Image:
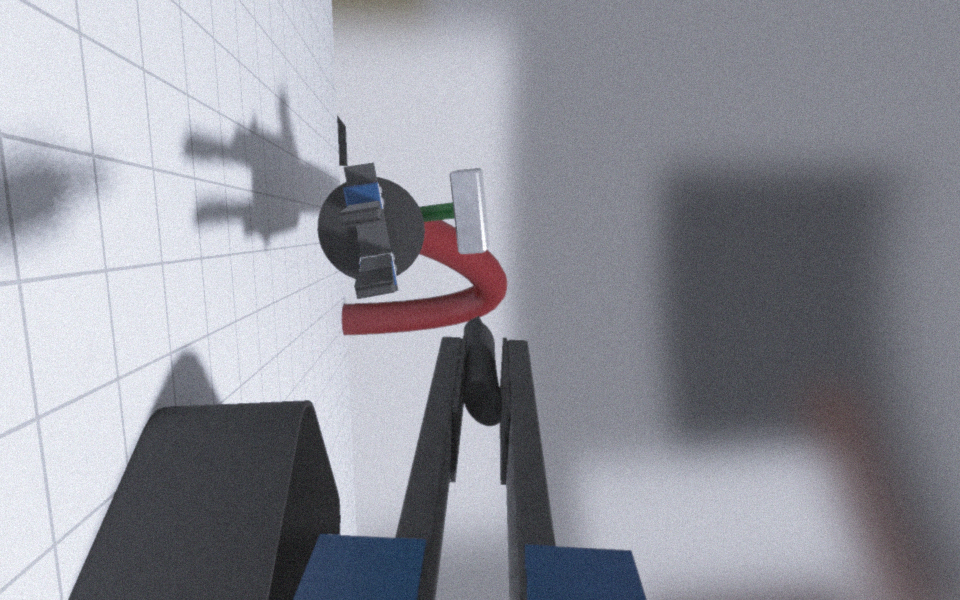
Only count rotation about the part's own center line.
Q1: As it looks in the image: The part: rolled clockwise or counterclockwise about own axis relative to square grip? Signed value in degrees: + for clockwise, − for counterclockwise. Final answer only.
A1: -29
